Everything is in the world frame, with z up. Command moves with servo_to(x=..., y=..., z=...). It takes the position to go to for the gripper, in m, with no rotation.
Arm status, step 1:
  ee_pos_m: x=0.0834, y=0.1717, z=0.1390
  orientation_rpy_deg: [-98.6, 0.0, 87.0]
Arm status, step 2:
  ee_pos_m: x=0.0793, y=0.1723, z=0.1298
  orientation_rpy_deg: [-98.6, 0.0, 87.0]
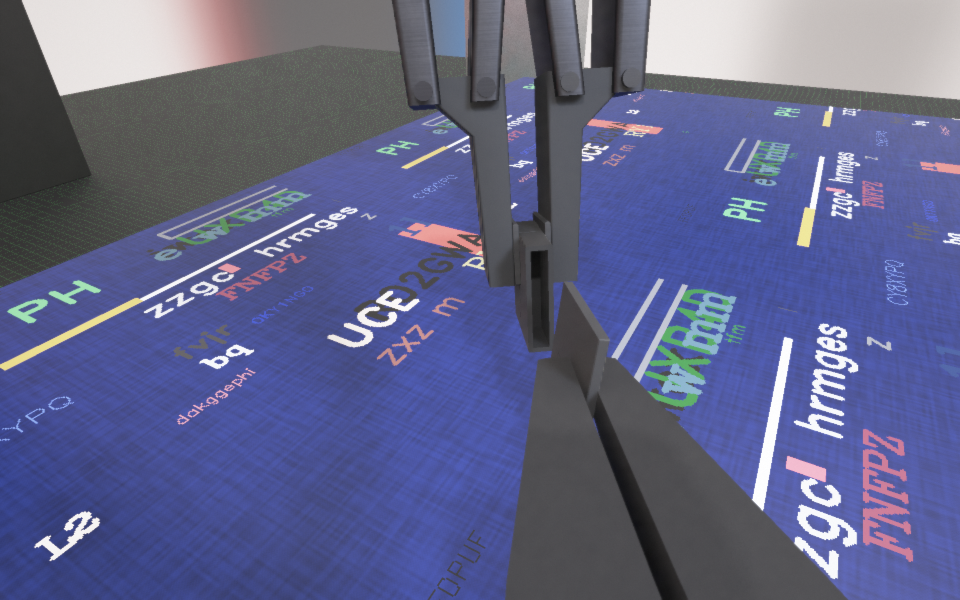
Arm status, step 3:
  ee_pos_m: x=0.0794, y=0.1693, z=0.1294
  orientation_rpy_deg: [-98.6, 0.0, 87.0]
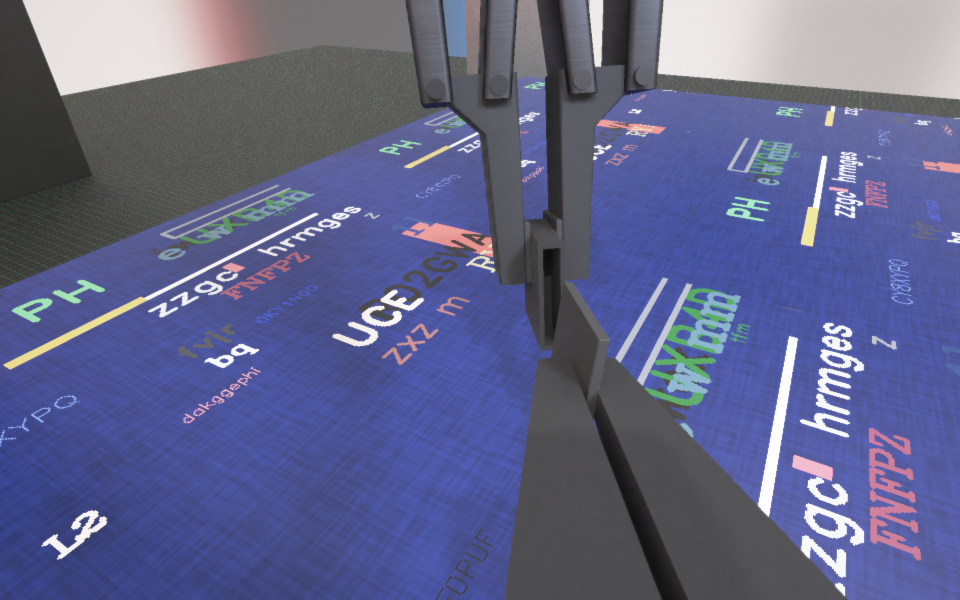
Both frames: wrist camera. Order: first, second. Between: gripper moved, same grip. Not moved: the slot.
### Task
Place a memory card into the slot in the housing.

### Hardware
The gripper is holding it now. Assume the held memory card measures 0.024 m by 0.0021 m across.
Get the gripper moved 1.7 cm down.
servo_to(x=0.0794, y=0.1693, z=0.1124)
